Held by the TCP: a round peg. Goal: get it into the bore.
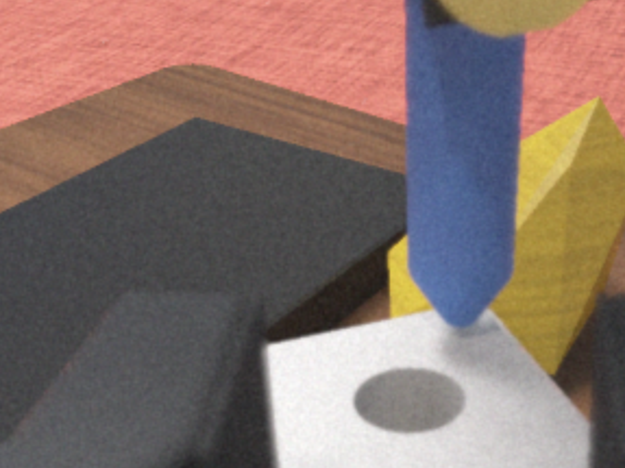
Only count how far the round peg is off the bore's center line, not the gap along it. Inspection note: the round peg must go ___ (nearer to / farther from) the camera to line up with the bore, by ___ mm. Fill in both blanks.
Nearer to, 12 mm
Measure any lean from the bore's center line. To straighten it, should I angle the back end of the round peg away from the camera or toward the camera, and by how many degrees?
Away from the camera, 6.7 degrees
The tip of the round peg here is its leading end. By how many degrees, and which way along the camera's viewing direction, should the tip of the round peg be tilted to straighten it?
6.7° toward the camera
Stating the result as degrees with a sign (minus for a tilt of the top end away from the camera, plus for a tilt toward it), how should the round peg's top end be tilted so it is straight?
-6.7°
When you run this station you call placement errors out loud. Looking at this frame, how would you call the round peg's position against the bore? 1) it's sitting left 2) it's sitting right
2
